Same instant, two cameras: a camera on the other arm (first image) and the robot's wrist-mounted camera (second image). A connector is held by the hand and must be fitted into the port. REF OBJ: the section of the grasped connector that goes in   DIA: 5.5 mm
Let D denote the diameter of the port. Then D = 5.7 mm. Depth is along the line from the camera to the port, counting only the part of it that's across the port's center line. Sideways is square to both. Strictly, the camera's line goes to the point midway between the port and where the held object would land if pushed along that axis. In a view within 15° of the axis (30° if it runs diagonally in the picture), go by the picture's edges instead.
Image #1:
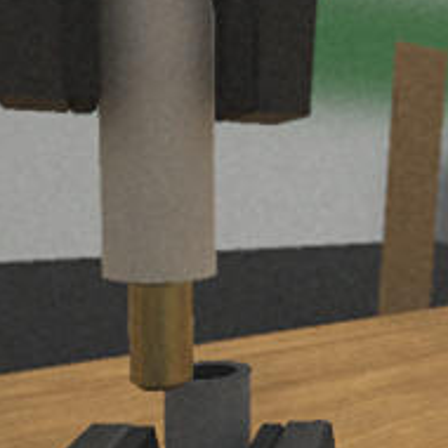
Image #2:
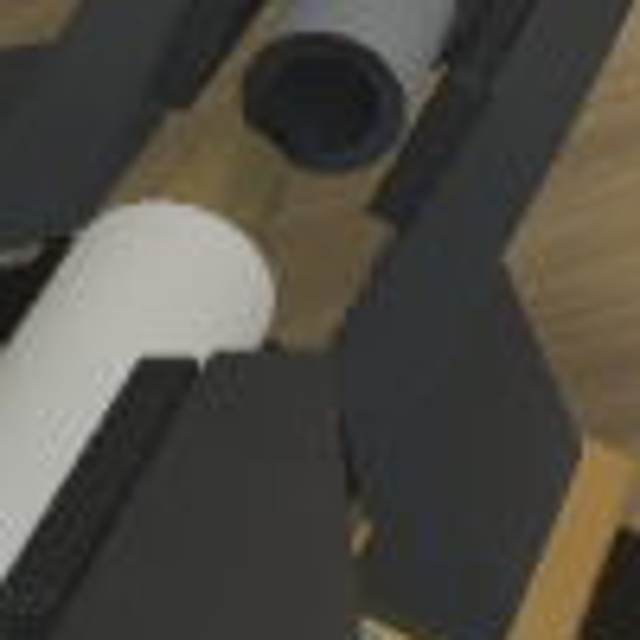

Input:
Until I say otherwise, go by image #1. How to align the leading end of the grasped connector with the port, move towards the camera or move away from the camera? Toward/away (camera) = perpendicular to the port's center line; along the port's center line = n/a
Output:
away
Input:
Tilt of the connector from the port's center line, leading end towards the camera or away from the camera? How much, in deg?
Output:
0 deg
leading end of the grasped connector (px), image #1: (162, 385)
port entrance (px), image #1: (208, 371)
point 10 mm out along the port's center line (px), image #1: (207, 277)
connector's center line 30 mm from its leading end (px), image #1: (157, 69)
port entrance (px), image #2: (323, 104)
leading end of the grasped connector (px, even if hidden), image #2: (241, 163)
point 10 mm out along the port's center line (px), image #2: (266, 212)
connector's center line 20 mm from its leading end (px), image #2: (101, 411)
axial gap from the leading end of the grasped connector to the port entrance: 0.1 mm
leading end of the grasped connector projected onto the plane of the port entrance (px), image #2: (242, 162)
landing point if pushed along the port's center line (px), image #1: (162, 386)
